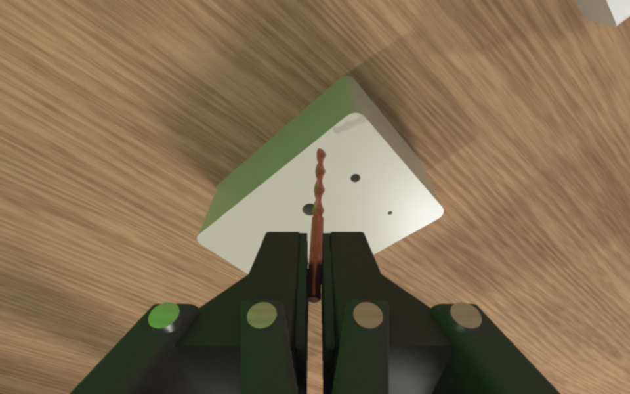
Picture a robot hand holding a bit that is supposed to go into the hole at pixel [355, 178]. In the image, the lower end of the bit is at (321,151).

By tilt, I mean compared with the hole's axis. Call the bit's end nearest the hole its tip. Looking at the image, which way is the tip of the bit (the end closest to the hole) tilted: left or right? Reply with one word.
right
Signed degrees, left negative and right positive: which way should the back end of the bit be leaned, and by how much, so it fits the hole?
+4°
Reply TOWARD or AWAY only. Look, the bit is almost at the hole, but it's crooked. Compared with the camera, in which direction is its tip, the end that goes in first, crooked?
TOWARD
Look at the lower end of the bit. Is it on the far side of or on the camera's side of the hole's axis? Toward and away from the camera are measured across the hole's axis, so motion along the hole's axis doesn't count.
camera's side
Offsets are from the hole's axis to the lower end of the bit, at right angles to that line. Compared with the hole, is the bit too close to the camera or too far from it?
Too close
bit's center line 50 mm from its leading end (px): (313,296)
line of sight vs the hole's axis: 35°
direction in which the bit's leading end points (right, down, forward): [0.05, -0.72, 0.70]
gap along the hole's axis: 7.9 mm
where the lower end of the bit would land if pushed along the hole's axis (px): (321,139)
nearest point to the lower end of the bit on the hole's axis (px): (357,190)
